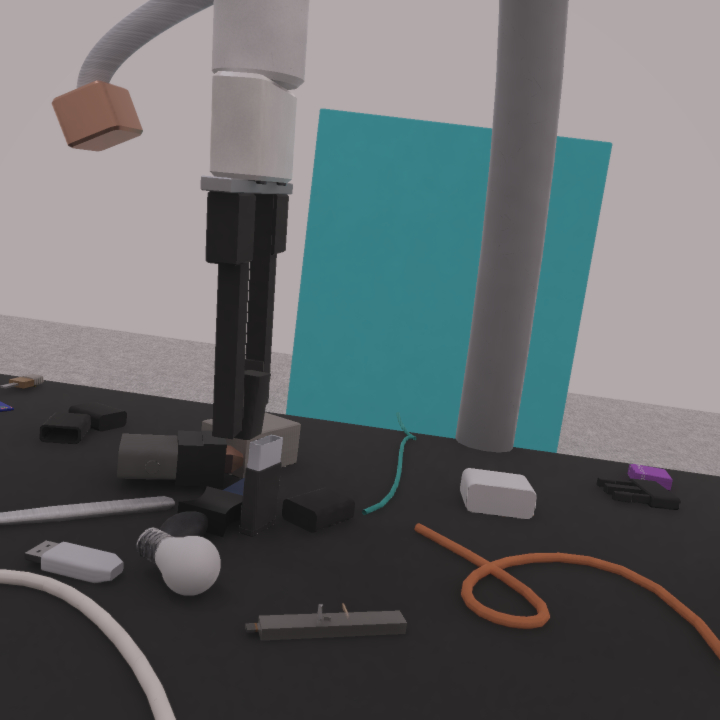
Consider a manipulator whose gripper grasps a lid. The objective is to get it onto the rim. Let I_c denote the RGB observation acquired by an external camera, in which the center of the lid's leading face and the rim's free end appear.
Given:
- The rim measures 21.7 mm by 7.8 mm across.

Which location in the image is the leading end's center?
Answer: [244, 434]

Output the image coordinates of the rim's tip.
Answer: [266, 440]

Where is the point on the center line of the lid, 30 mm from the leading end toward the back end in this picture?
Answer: [253, 379]

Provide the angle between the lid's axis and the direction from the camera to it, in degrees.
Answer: 78.6 deg

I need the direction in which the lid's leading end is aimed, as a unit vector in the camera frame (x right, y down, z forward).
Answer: [-0.17, 0.98, 0.06]

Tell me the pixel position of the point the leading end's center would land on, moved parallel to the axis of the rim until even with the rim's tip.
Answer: [244, 438]

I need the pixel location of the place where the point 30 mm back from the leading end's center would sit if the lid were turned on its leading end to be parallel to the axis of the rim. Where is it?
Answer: [250, 379]

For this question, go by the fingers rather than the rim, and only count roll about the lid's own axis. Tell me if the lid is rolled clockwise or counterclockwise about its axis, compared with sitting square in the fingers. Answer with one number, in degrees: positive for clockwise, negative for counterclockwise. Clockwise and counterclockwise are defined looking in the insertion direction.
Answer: +0.3

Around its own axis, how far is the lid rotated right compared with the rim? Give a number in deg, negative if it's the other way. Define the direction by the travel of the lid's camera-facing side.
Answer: +16.8

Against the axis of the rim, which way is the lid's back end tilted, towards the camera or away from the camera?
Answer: away

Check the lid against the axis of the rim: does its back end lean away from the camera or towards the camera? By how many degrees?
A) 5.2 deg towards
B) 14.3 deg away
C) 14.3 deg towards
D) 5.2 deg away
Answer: D

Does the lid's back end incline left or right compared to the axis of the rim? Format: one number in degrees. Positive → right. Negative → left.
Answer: +3.0

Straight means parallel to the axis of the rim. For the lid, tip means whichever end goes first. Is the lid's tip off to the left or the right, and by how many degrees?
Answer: The left, 3.0°
